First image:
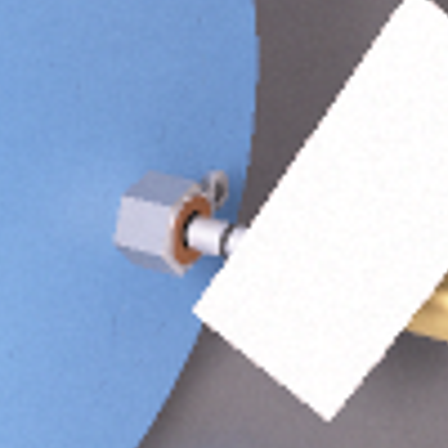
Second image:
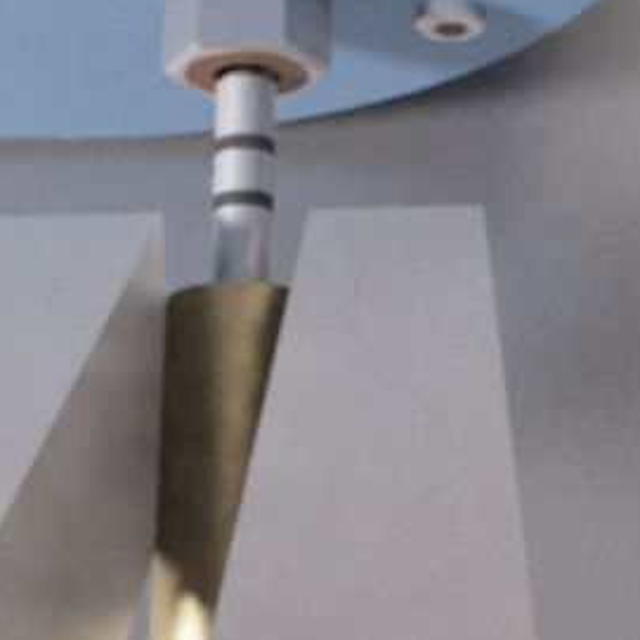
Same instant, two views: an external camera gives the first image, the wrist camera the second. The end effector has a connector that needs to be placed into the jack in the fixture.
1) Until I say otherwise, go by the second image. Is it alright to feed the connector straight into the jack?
Yes. It's lined up and straight, so guide it straight in.
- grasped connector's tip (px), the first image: (193, 231)
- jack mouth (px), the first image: (191, 230)
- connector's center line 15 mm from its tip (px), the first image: (319, 264)
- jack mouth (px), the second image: (247, 75)
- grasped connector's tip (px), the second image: (247, 78)
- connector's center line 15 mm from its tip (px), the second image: (239, 318)
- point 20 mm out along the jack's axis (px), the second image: (238, 399)
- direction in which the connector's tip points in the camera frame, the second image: [-0.04, -0.93, 0.37]
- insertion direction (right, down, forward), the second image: [-0.05, -0.93, 0.37]
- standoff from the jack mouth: 0.2 mm
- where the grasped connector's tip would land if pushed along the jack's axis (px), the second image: (247, 75)
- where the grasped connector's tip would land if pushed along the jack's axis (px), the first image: (191, 231)
